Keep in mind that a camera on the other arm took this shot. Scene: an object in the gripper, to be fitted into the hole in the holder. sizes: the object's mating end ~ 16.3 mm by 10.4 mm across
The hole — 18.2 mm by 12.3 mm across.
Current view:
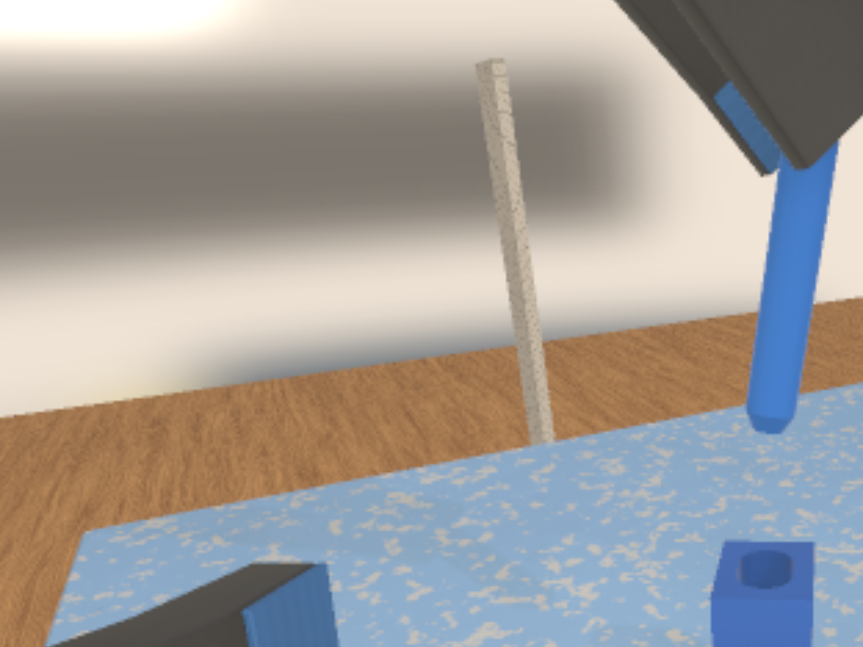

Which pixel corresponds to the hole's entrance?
(765, 568)

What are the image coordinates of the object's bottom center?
(768, 428)

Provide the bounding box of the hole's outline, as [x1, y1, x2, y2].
[736, 550, 793, 588]

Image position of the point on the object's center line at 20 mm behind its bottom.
(782, 330)

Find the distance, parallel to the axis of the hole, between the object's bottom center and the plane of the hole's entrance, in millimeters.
31 mm

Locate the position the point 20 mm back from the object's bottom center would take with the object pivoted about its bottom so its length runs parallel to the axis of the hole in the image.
(767, 331)

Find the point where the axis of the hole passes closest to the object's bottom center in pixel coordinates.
(764, 436)

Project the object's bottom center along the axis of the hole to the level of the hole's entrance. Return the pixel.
(768, 558)

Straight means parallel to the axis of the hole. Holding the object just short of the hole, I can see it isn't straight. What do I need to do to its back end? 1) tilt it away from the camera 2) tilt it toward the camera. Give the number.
2

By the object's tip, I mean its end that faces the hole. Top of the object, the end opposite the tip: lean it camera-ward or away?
Camera-ward

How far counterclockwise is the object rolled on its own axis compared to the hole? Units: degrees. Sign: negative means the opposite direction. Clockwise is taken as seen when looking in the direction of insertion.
0

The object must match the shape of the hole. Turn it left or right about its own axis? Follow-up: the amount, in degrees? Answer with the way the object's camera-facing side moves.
0 degrees

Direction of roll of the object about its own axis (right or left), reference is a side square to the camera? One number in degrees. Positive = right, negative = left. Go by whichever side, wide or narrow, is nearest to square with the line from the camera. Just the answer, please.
-1

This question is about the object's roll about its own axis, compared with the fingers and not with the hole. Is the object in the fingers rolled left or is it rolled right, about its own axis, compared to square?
Left

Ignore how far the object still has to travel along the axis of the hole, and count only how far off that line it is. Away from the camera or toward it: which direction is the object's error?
Away from the camera.

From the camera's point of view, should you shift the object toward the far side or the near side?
The near side

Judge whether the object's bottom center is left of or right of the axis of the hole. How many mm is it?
1 mm right

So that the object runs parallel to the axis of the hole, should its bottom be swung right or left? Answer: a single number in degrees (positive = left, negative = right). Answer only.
-9

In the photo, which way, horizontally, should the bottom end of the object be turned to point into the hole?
Right
